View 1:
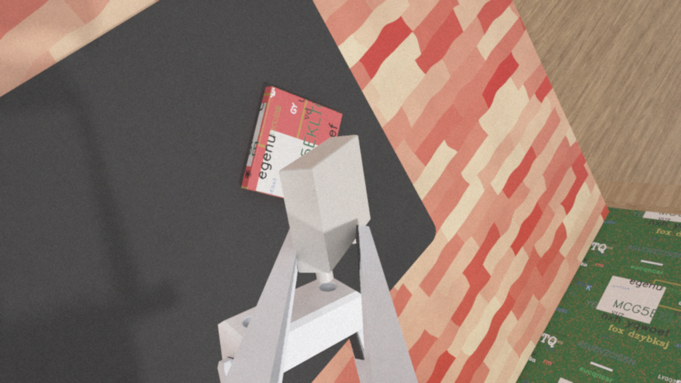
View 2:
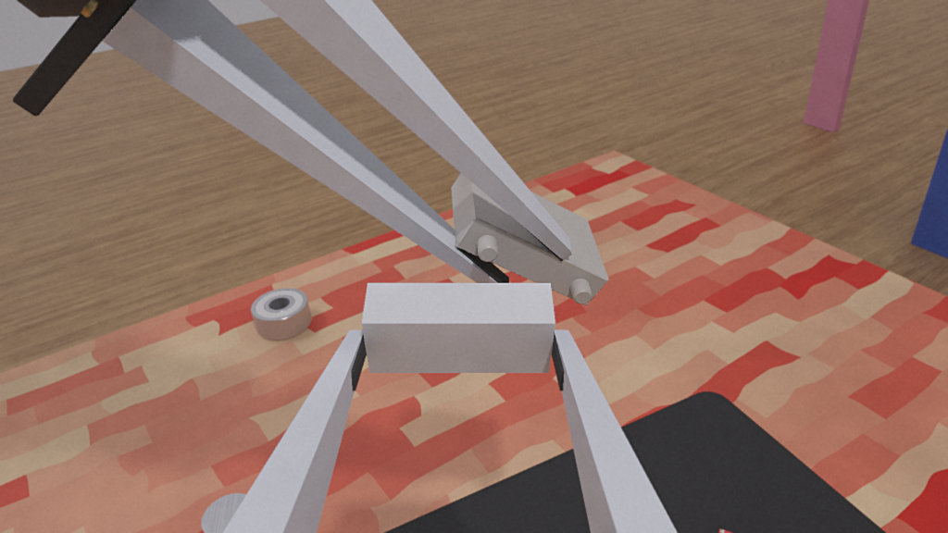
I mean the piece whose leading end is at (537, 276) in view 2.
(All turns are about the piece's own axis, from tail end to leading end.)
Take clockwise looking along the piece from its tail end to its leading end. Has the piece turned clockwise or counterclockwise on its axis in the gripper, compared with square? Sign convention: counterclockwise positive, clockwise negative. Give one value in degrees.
-19
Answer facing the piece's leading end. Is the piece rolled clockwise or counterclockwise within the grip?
Counterclockwise
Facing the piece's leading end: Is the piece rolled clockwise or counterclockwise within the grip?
Counterclockwise
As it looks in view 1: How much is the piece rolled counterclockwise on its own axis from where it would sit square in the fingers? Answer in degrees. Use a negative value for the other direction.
-19
